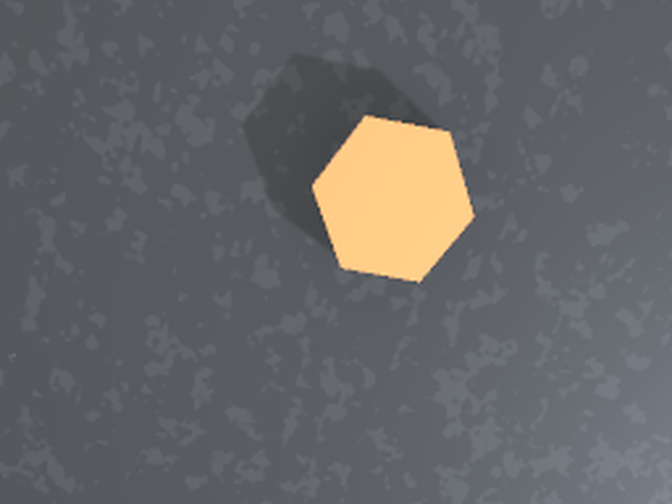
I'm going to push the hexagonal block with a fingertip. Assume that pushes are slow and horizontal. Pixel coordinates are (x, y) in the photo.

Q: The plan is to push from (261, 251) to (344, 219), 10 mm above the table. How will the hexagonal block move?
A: It slides along with almost no turn.
